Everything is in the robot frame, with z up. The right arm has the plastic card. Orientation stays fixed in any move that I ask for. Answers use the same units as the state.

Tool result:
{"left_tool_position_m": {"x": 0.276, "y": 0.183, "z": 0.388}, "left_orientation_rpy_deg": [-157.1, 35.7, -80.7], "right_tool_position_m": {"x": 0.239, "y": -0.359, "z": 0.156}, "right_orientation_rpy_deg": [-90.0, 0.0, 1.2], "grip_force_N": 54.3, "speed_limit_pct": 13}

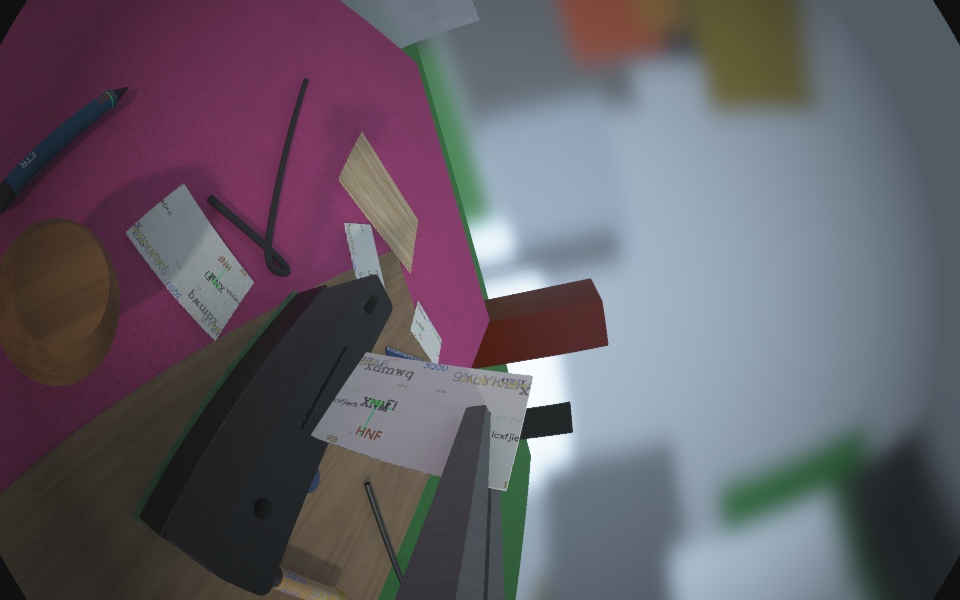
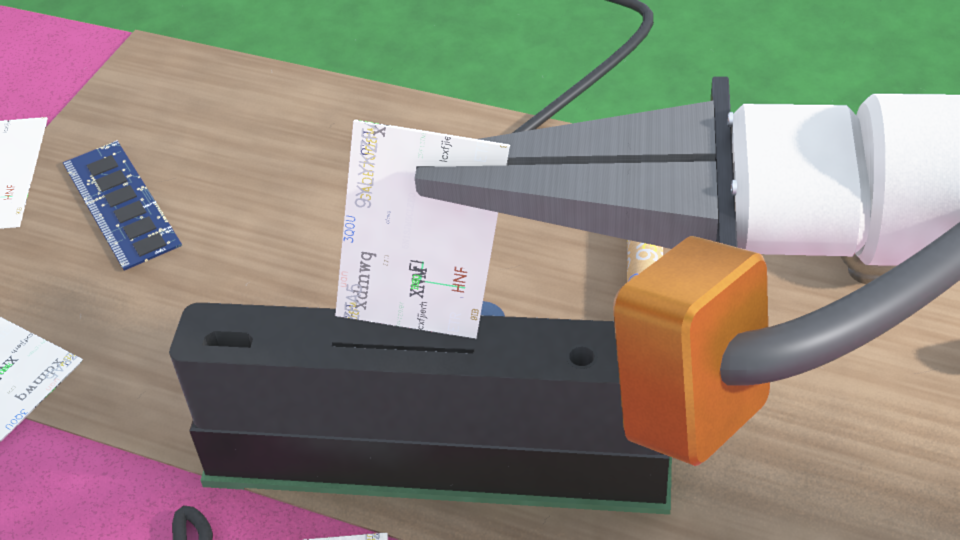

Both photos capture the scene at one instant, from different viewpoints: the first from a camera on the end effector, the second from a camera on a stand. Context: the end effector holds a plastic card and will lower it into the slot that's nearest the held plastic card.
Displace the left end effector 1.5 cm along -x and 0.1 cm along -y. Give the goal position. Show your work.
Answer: Now at {"x": 0.276, "y": 0.183, "z": 0.388}
Move by {"x": -0.015, "y": -0.001, "z": 0.000}
x: 0.276 - 0.015 = 0.261
y: 0.183 - 0.001 = 0.182
z: 0.388 + 0.000 = 0.388
Final answer: {"x": 0.261, "y": 0.182, "z": 0.388}
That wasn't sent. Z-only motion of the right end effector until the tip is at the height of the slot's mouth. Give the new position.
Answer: {"x": 0.239, "y": -0.359, "z": 0.148}
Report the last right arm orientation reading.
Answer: [-90.0, 0.0, 1.2]
